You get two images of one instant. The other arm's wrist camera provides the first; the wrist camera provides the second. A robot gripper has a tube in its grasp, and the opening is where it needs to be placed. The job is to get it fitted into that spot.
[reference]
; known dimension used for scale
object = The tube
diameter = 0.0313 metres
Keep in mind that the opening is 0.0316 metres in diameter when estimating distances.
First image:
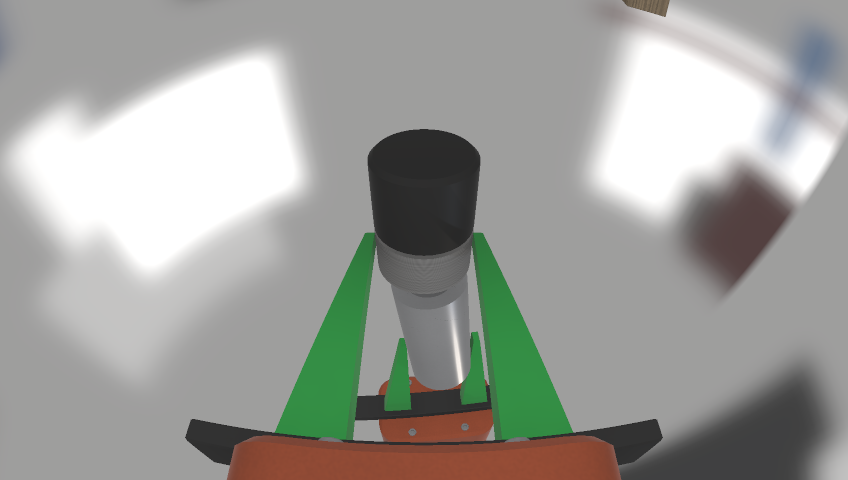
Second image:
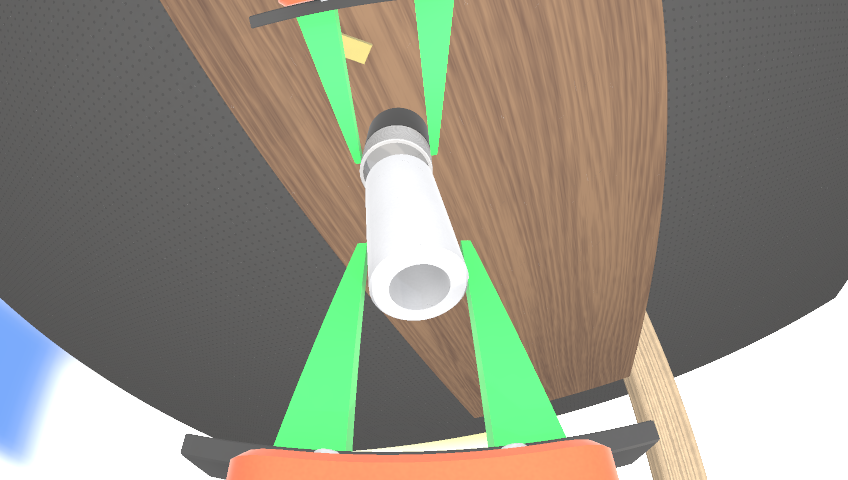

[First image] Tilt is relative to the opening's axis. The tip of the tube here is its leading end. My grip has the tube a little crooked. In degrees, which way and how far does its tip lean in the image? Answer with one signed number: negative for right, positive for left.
6°

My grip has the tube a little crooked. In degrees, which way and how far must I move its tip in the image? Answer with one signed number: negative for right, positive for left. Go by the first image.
-6°

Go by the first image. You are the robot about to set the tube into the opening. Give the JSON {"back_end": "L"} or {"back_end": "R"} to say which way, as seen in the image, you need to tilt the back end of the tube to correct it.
{"back_end": "L"}

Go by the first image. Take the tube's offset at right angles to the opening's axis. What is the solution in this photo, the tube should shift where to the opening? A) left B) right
A

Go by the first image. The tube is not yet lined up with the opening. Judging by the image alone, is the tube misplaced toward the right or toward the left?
Toward the right

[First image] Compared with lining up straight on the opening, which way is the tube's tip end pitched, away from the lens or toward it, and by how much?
Away from the lens, 2°

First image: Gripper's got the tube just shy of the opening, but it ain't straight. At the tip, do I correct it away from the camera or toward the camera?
Toward
